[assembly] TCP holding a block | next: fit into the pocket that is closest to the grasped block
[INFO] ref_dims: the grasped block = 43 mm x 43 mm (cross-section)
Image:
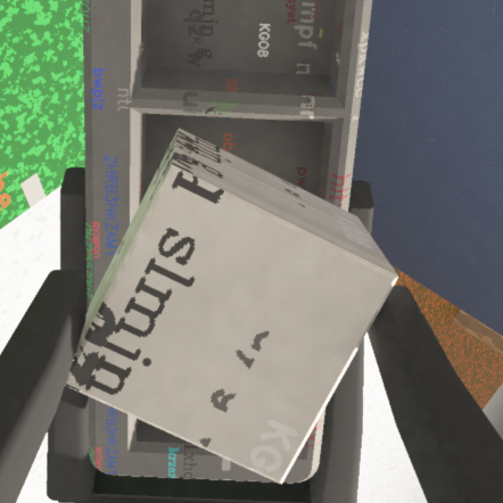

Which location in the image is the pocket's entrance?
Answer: (231, 208)
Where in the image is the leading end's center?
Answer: (223, 258)
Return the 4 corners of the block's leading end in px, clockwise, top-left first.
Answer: (180, 131), (352, 217), (264, 378), (95, 299)
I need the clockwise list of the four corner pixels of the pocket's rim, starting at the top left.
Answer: (139, 116), (334, 125), (316, 292), (137, 284)
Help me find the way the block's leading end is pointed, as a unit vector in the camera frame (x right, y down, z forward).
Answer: [-0.02, -0.18, 0.98]
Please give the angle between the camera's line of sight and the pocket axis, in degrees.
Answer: 26°
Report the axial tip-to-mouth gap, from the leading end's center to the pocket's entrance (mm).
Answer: 20 mm
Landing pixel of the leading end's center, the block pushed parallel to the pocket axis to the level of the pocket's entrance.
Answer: (224, 216)
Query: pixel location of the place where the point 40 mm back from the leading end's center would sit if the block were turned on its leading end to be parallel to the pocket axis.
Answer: (221, 372)
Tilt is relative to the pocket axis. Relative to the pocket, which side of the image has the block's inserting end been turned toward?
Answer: Left
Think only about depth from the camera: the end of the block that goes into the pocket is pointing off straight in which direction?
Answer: Away from the camera
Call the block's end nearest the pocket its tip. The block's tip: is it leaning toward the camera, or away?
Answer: away
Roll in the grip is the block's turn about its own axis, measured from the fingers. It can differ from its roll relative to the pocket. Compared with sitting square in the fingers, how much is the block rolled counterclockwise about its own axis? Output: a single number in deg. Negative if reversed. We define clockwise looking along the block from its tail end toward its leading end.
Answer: -24
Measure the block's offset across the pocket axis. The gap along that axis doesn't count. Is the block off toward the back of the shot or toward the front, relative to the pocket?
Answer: Toward the back
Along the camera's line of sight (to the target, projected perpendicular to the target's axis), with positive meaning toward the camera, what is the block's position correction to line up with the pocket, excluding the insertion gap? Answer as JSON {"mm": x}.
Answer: {"mm": 2}
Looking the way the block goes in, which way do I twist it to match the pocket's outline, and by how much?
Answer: Counterclockwise, 24°
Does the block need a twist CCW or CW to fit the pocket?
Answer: It needs a 24° twist CCW.
